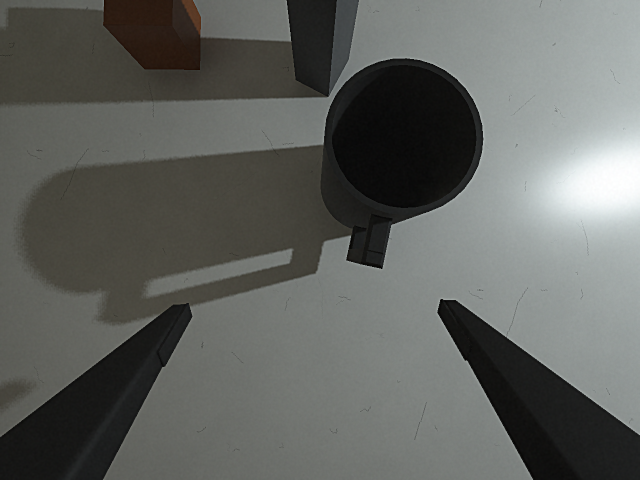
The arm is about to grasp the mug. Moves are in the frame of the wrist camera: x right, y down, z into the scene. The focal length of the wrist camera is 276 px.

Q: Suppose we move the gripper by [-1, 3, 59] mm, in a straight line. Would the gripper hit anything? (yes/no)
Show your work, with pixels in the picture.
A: Path of the gripper's tip: [315, 307] to [315, 288]
Height above the table: 121 mm to 62 mm
Nothing is in the way.
Answer: no
